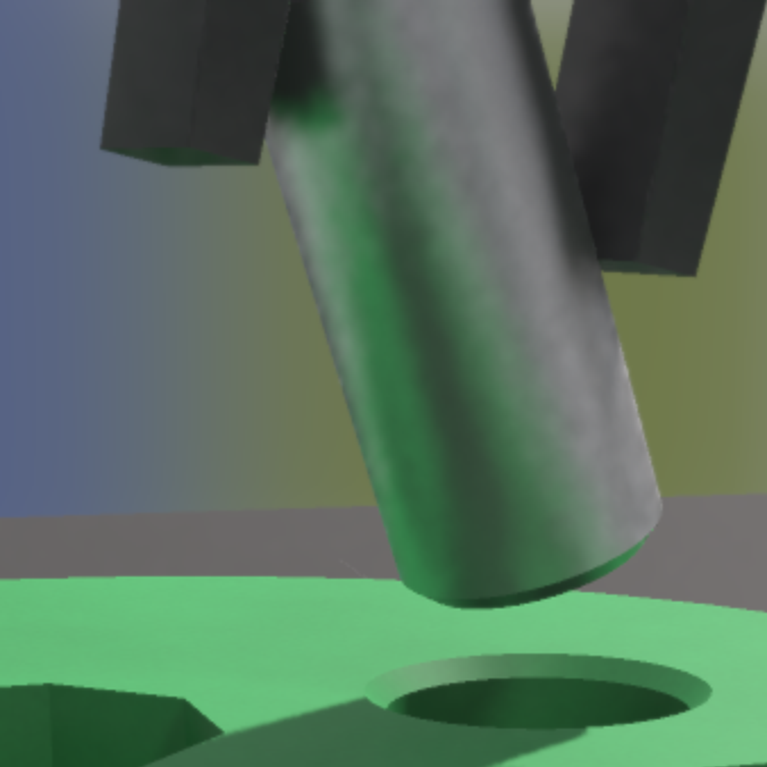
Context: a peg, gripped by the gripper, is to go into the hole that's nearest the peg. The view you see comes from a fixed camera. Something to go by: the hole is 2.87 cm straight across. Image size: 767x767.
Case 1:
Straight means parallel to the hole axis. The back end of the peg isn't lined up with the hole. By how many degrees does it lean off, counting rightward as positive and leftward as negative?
-15°

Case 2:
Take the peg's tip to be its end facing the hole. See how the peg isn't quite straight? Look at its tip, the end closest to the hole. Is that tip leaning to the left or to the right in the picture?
Right

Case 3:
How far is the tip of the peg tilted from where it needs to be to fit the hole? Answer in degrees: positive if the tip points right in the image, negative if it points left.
+15°

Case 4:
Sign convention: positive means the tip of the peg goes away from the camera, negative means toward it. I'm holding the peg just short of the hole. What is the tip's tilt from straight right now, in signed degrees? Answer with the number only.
11

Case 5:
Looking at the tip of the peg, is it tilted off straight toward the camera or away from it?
Away
